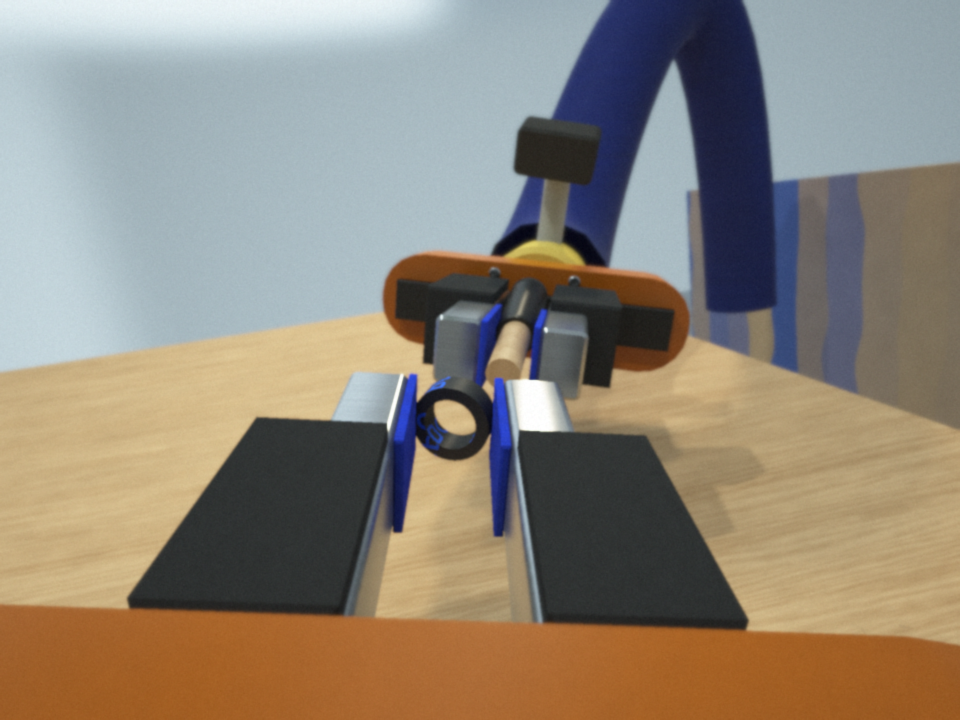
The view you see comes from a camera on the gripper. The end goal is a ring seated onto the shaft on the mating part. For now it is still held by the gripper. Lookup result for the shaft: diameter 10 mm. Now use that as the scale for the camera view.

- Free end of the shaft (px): [502, 374]
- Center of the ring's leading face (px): [458, 411]
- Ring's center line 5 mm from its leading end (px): [452, 420]
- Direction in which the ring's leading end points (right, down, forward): [0.24, -0.33, 0.91]
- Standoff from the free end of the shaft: 25 mm
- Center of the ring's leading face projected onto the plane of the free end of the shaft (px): [477, 368]
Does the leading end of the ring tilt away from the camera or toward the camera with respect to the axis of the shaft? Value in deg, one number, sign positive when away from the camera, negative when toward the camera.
3
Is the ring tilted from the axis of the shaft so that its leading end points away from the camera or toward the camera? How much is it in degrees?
Away, 3°
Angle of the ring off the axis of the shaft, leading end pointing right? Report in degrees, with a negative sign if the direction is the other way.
5
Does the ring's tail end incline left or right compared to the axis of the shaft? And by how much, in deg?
Left, 5°
